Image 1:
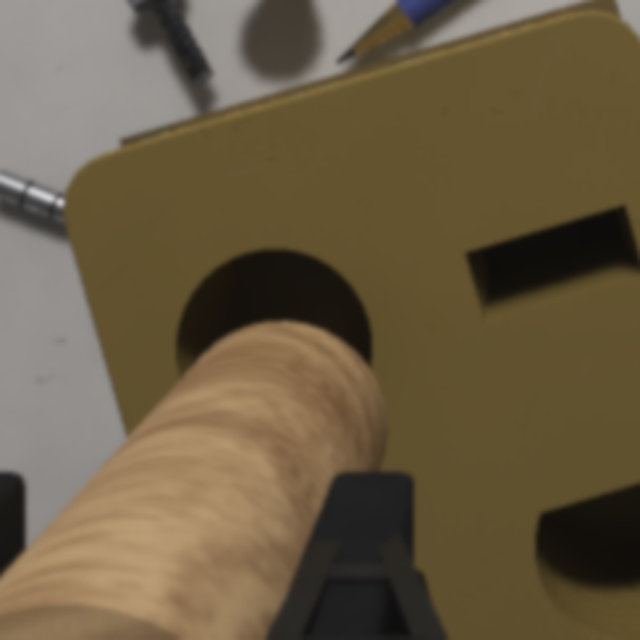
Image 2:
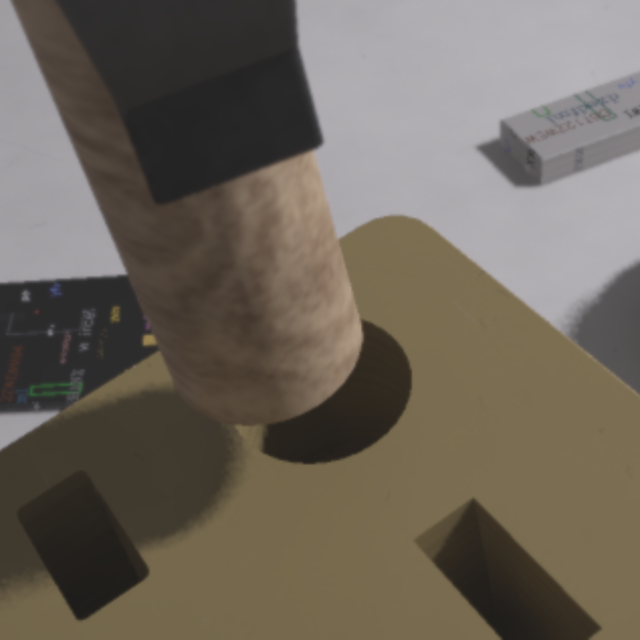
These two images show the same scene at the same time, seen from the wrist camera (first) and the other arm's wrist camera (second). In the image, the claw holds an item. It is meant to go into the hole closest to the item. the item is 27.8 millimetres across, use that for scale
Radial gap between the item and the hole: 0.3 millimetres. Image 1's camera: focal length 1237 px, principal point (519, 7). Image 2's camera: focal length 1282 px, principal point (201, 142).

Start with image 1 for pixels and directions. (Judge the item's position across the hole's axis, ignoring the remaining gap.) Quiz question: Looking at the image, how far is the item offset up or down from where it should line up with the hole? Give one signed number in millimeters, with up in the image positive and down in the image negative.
-6.1 mm
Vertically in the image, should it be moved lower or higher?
Higher
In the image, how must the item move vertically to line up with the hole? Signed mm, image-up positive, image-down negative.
+6.1 mm
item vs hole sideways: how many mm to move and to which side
4.0 mm, left
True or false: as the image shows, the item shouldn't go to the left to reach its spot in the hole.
False
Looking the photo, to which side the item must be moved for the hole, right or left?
Left
